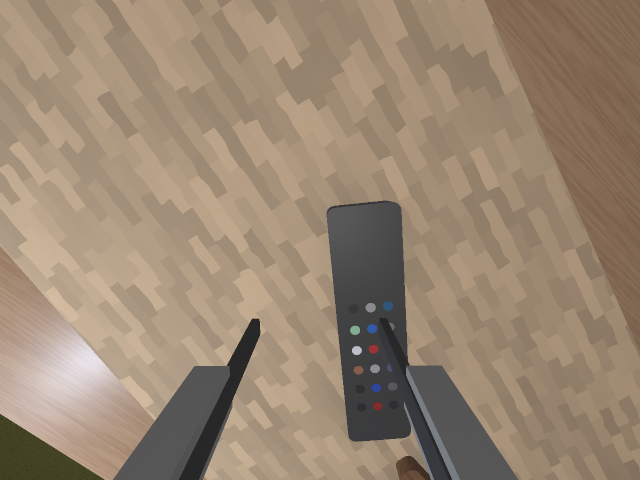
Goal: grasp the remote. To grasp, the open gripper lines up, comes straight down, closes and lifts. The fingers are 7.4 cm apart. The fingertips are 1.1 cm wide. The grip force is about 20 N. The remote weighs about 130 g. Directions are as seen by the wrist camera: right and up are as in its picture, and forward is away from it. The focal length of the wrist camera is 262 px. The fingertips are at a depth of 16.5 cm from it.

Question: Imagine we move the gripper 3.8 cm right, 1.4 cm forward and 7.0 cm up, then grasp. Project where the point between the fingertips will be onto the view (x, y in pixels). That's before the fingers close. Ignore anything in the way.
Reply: (375, 216)

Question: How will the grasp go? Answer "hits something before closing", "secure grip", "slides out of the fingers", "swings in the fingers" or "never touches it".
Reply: secure grip

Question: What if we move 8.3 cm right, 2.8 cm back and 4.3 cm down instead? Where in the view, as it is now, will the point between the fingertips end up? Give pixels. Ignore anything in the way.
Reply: (477, 425)

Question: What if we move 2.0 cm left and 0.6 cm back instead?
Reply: (285, 328)

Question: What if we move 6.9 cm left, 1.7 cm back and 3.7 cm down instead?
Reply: (197, 400)

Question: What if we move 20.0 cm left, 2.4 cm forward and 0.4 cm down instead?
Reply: (42, 319)

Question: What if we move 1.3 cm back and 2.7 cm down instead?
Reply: (319, 380)

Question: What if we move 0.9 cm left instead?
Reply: (304, 325)
